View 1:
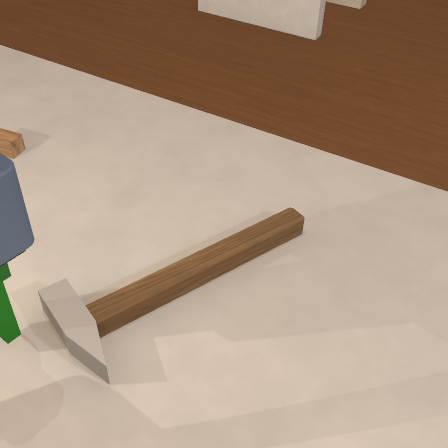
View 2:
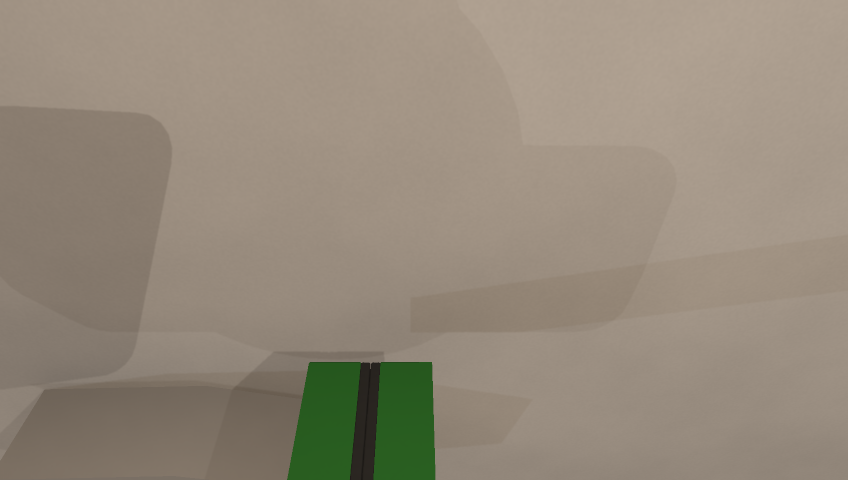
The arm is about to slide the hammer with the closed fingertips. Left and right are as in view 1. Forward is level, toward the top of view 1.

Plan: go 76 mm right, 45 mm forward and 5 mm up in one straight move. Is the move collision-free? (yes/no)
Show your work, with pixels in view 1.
Path of the gripper's tip: (4, 330) to (102, 288)
Height above the table: 16 mm to 20 mm
After 28 mm, a finger hits the hammer at (51, 313).
Answer: no
